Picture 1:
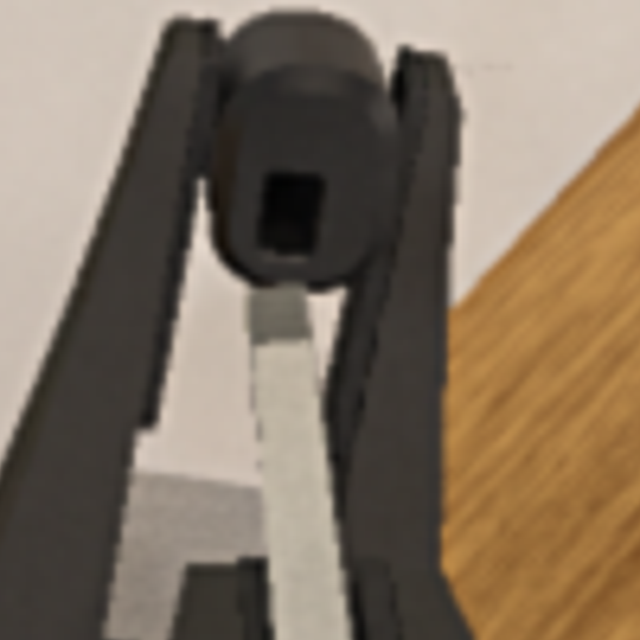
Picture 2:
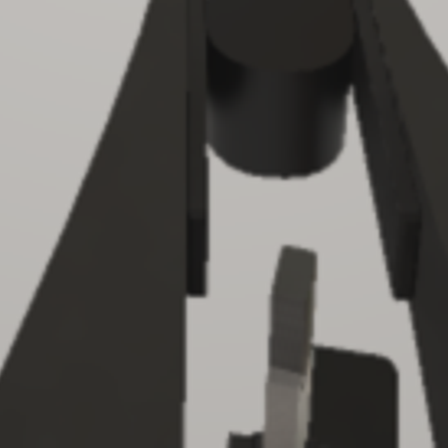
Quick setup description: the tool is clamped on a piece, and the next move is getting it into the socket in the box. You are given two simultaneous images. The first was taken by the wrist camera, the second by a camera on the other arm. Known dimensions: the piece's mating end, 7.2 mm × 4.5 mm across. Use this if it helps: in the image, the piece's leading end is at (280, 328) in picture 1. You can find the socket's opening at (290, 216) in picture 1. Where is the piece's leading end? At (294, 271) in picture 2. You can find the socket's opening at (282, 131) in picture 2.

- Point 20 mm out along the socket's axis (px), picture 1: (307, 325)
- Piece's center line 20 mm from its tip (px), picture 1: (295, 481)
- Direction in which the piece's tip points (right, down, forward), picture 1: [0.01, -0.38, 0.93]
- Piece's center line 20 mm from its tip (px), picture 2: (288, 390)
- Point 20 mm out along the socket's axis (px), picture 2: (275, 261)
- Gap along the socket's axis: 22.6 mm
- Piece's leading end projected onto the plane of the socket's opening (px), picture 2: (303, 126)
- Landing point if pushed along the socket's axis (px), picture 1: (263, 203)
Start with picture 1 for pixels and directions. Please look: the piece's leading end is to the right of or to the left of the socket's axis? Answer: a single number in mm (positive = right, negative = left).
-2.0
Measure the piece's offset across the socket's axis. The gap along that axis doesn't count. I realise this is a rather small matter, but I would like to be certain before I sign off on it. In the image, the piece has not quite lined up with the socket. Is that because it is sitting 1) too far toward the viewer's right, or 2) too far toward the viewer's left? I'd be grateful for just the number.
2
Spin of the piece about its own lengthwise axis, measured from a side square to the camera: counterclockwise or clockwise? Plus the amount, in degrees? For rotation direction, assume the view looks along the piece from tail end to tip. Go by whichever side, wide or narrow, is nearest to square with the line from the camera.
0 degrees
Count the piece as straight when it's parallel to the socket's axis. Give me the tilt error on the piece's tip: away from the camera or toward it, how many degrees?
Toward the camera, 2°
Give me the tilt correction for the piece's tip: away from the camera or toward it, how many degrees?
Away from the camera, 2°
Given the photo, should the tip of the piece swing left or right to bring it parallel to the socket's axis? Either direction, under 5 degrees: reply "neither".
neither
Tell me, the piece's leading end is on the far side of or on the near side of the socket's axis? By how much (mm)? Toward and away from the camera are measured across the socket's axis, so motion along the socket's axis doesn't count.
1.4 mm to the near side
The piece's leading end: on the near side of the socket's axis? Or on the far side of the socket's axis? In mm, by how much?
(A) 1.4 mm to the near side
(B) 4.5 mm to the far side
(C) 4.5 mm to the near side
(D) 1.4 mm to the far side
A
